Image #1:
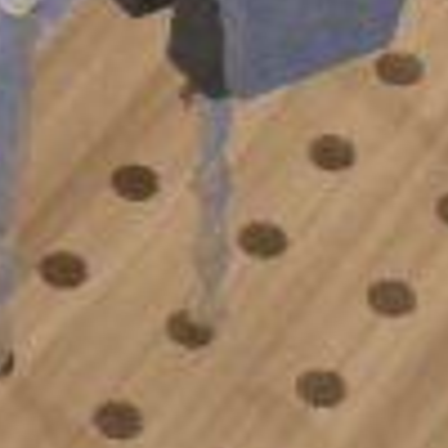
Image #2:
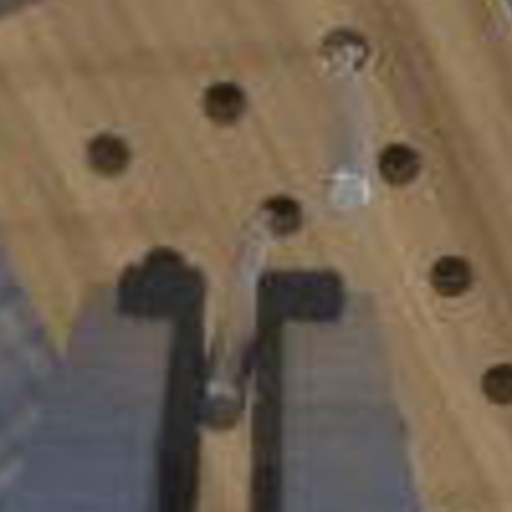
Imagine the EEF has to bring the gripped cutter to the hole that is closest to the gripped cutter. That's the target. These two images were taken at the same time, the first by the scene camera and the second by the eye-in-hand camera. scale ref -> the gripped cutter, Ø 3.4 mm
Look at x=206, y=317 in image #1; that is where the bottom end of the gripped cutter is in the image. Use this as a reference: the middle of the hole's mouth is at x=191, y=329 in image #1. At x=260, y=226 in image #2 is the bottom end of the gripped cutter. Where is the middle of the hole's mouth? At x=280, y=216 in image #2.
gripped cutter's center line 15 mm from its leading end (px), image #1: x=209, y=196
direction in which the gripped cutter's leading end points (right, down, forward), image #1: [0.05, 0.63, 0.77]
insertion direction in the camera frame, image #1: [-0.02, 0.69, 0.72]
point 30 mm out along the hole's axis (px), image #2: x=272, y=341
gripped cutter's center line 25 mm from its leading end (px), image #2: x=243, y=300
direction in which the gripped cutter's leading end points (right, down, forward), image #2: [0.02, -0.21, 0.98]
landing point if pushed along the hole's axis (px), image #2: x=261, y=215
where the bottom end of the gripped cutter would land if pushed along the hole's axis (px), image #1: x=203, y=342
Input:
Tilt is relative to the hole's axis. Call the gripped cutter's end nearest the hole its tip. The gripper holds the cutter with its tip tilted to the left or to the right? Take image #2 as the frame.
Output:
The tip is tilted to the right.
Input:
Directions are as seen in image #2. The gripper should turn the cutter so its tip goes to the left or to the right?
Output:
So the tip goes to the left.
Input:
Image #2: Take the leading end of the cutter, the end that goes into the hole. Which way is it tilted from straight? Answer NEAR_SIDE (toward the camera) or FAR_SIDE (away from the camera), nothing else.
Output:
FAR_SIDE
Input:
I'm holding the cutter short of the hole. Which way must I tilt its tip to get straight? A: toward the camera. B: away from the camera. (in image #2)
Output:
A
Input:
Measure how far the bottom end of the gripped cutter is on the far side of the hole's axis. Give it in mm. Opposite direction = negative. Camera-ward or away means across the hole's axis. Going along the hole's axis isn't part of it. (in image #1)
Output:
-1
